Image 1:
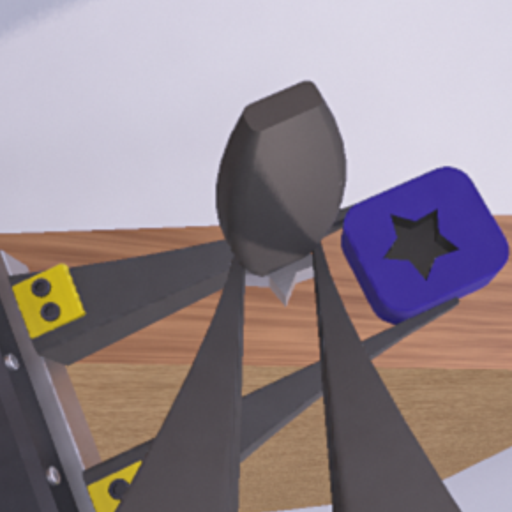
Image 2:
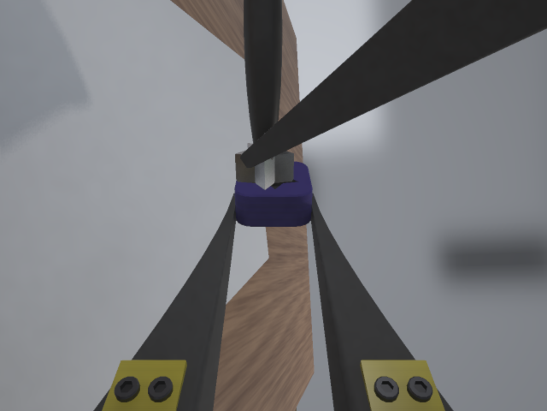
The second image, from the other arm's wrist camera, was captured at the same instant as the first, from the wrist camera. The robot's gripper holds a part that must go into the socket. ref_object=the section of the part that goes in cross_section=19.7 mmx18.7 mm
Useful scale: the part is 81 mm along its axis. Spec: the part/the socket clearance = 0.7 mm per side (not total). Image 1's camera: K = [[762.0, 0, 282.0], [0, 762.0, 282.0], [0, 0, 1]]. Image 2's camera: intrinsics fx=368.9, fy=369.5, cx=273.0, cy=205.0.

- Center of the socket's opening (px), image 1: [419, 242]
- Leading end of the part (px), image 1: [279, 269]
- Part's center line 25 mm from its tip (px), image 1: [280, 234]
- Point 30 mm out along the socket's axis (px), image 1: [439, 200]
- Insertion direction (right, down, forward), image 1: [0.00, 0.29, 0.96]
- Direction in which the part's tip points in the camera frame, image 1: [-0.01, 0.29, 0.96]
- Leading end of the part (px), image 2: [264, 178]
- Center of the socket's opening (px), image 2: [274, 178]
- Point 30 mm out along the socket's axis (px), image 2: [275, 115]
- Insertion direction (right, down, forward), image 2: [0.00, 0.88, 0.48]
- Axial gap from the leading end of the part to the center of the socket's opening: 19.0 mm
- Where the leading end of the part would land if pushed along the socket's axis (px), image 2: [265, 224]
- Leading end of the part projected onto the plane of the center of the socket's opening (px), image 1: [280, 289]

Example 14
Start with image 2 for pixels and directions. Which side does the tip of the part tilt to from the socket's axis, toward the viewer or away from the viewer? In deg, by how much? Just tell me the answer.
1° toward

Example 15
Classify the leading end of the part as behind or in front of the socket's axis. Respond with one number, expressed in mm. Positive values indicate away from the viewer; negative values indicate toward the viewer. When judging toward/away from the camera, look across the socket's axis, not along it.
-41.7

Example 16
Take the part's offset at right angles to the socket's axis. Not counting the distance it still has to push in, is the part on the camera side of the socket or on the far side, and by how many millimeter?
On the camera side, 41.7 mm.
